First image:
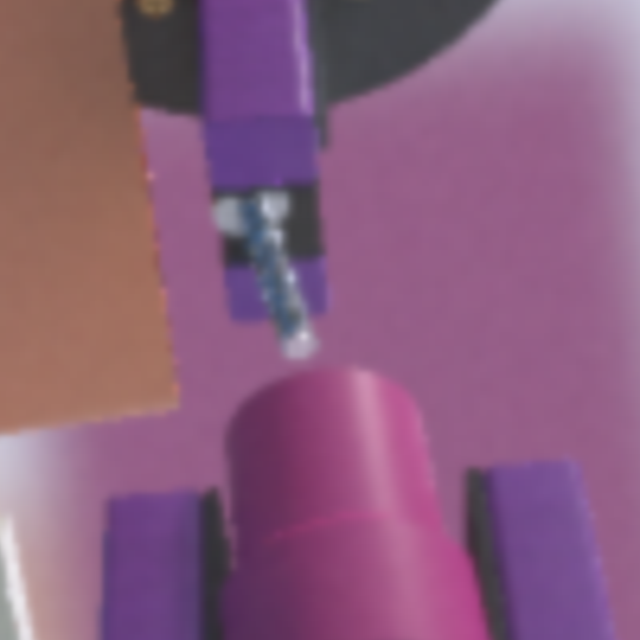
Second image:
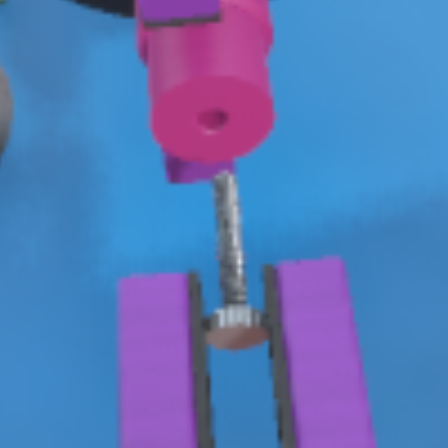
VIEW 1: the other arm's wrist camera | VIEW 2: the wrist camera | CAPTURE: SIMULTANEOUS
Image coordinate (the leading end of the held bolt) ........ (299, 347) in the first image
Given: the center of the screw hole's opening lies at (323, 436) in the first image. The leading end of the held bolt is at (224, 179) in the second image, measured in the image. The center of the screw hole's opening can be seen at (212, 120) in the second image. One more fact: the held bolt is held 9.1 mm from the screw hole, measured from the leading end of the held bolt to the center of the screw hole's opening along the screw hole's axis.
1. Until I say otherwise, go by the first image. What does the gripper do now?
Swing the held bolt's back end 8° right, pivoting on its tip. Move the held bolt 1 mm right and 1 mm farther from the camera. Then slide it straight in.
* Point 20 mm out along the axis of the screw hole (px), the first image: (296, 265)
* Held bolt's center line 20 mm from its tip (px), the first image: (249, 200)
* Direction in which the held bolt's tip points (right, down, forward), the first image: [0.24, 0.73, -0.64]
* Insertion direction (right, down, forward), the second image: [-0.04, -0.80, 0.59]
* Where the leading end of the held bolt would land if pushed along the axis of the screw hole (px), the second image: (219, 125)
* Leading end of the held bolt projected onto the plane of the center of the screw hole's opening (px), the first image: (311, 430)

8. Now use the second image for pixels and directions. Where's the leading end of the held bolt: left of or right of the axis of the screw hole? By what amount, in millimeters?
Right, 1 mm
